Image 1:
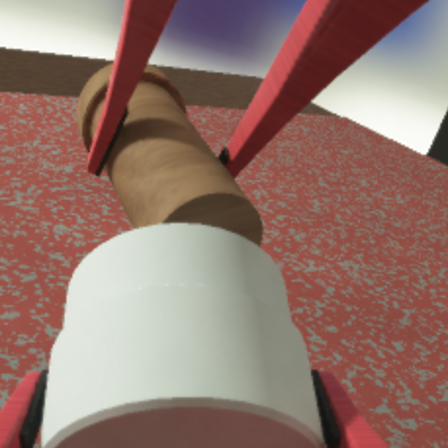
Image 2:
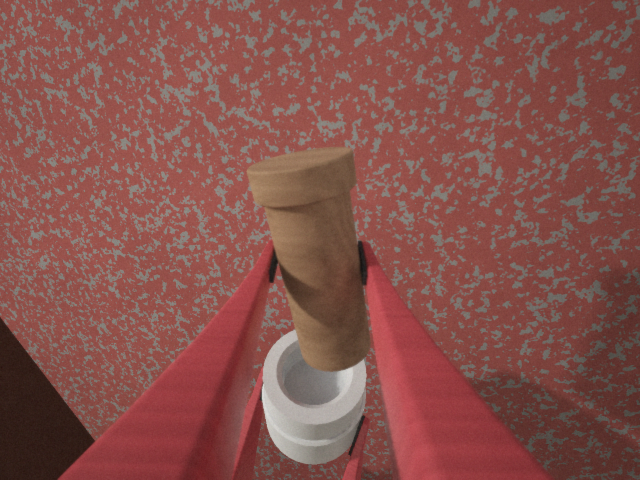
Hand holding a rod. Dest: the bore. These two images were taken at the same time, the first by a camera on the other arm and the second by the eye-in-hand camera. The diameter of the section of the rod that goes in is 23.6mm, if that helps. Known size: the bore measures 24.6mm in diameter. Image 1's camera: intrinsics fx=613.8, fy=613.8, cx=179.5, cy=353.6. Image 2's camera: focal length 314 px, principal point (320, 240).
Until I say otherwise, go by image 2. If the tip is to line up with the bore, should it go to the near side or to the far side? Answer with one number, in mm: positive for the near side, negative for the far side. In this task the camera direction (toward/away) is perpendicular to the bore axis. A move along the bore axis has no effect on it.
-0.6
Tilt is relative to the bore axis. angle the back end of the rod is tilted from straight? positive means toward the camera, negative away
-14°
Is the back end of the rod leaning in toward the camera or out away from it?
away
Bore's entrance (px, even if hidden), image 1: (177, 306)
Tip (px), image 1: (207, 246)
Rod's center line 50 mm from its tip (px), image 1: (140, 134)
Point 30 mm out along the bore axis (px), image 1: (173, 197)
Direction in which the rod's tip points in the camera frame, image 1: [0.31, 0.68, -0.66]
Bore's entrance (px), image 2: (314, 368)
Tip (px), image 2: (335, 343)
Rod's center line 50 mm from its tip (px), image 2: (308, 203)
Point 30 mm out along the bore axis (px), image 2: (315, 318)
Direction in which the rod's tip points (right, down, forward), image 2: [0.17, 0.90, 0.40]
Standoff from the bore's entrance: 17.7 mm
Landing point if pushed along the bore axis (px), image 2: (333, 371)
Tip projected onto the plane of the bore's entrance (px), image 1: (212, 314)
